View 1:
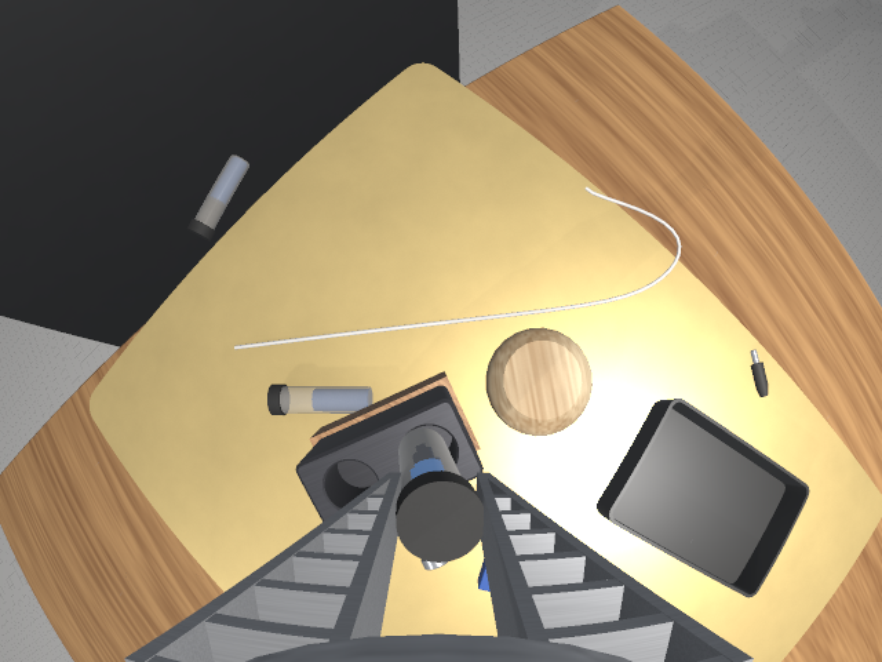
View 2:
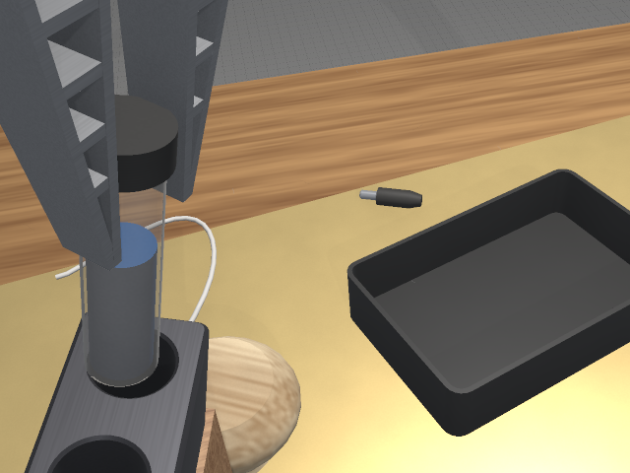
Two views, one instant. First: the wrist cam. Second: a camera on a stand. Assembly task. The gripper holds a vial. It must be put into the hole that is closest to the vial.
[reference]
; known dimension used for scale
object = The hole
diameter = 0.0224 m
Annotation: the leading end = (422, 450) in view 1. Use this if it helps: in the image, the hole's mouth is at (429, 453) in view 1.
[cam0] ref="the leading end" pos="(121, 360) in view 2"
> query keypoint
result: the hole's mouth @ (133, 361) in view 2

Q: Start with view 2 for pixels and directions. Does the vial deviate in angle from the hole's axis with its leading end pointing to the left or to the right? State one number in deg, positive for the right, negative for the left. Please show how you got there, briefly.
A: Leading end at (121, 360)
50 mm back along its center line: (121, 210)
If it were straight, that would be at (111, 217)
The difference has a component of 10.7 px to the right
At about 4.69 px/mm, that's 10.7 / 4.69 = 2.3 mm
Its tail end leans asin(2.3 / 50) = 3° that way, so its leading end points to the left
Answer: -3
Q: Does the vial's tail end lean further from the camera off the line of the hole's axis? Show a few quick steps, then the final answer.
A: Leading end at (121, 360)
50 mm back along its center line: (121, 210)
If it were straight, that would be at (111, 217)
The difference has a component of 7.0 px further from the camera
At about 3.01 px/mm, that's 7.0 / 3.01 = 2.3 mm
Its tail end leans asin(2.3 / 50) = 3° that way, so its leading end points nearer to the camera
Answer: yes
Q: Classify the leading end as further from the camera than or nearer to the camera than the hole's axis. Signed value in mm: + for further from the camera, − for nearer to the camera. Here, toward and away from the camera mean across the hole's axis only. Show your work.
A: View 2: leading end at (121, 360), hole at (133, 361)
View 1: leading end at (422, 450), hole at (429, 453)
Let g be the gap along the axis, d the offset away from view 2's camera, and s the offset to the right in view 2
s ≈ -2.9 mm
In view 2 it looks 0.3 mm out along the axis: 0.62 g + 0.79 d + 0.01 s = 0.3
In view 1 it looks -1.2 mm out along the axis: 0.26 g - 0.6 d + 0.76 s = -1.2
Solving: g = 1.7 mm, d = -0.9 mm
Answer: -0.9
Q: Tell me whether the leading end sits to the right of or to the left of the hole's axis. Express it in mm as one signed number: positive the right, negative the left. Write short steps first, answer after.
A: Leading end at (121, 360), hole at (133, 361)
Gap along the axis ≈ 1.8 mm
Pushed straight in, it lands at (121, 364)
Its miss has a component of 11.3 px to the left
Scale that way ≈ 3.91 px/mm
Offset = 11.3 / 3.91 = 2.9 mm
Answer: -2.9
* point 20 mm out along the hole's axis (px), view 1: (429, 467)
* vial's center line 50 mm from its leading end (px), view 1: (433, 493)
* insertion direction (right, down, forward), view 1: [-0.03, 0.00, 1.00]
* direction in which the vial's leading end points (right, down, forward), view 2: [-0.16, 0.76, 0.63]
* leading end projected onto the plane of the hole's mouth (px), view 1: (422, 449)
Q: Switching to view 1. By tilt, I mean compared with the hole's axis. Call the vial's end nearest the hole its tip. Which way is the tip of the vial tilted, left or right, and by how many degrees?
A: Left, 4 degrees
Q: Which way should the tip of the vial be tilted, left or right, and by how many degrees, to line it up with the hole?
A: Right, 4 degrees
